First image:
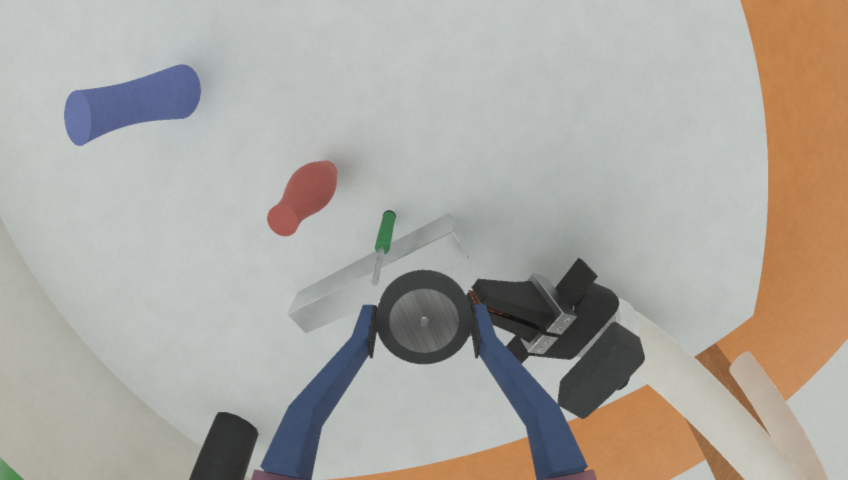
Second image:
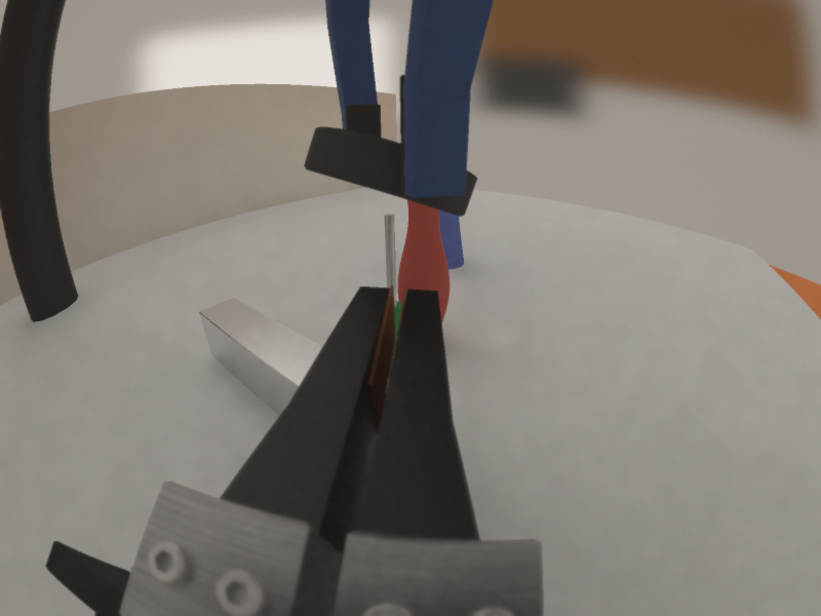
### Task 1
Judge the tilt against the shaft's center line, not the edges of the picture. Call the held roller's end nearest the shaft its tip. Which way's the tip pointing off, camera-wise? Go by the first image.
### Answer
Away from the camera.
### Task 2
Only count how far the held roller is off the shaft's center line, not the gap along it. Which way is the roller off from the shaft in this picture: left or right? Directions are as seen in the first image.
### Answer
right
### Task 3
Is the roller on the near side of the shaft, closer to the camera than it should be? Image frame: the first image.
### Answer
No
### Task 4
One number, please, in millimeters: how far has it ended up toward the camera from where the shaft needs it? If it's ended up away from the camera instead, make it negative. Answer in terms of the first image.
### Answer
-7.5 mm
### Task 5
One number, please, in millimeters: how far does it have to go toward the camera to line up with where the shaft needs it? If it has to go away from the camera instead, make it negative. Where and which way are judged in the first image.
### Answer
+7.5 mm
